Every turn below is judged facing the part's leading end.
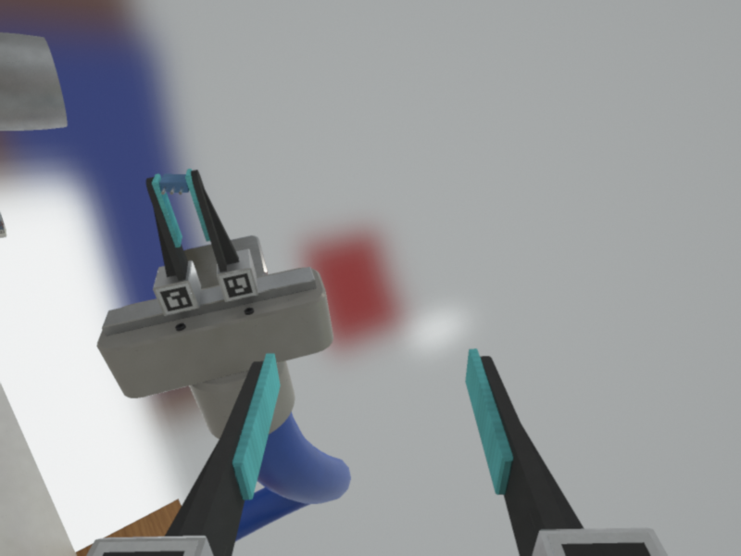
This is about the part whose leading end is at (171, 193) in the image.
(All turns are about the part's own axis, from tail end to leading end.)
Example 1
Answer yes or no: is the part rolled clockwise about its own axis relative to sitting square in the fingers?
yes
